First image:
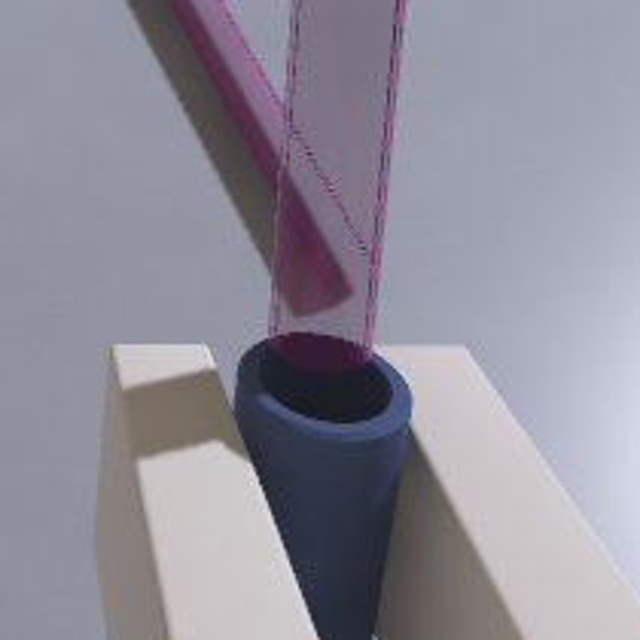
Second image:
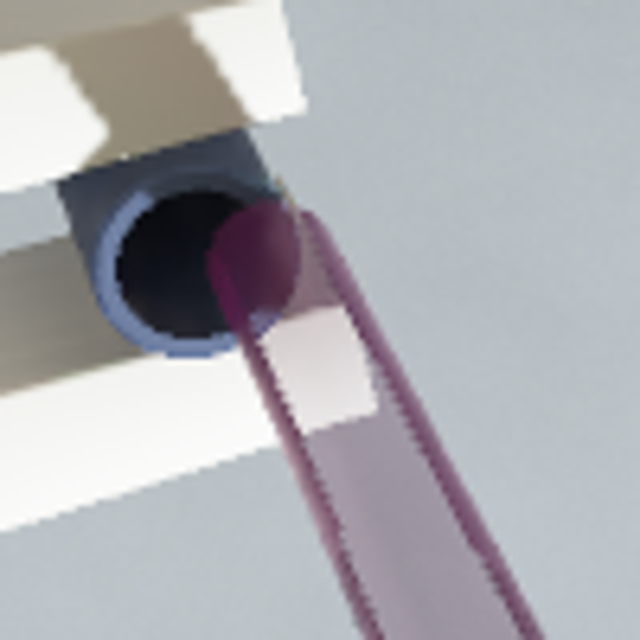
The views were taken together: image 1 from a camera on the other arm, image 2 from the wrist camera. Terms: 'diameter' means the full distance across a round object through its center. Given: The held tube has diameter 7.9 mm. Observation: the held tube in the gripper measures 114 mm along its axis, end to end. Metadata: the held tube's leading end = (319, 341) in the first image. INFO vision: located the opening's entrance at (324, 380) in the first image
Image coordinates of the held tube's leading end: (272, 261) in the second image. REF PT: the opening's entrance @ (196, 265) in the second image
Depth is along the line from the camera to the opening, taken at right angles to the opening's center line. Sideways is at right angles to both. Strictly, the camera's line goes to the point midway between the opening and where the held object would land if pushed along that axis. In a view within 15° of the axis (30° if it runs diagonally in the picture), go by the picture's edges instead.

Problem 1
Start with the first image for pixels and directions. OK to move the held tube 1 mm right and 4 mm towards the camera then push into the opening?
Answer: No. Tilt the held tube's rear end 3 degrees right, pivoting on its tip. Then make that move, and slide it straight in.
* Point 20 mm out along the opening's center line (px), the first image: (357, 154)
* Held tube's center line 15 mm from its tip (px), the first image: (333, 178)
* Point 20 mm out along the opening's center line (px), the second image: (258, 407)
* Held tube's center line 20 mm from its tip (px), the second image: (332, 388)
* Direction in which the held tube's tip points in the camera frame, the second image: [0.03, -0.27, 0.96]
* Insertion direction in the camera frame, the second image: [0.01, -0.31, 0.95]
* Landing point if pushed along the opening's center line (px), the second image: (271, 259)
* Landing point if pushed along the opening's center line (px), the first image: (319, 344)
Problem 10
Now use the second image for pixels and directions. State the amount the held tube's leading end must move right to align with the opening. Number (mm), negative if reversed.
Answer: -4
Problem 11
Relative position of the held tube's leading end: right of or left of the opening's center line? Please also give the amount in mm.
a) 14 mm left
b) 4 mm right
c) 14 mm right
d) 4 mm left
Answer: b
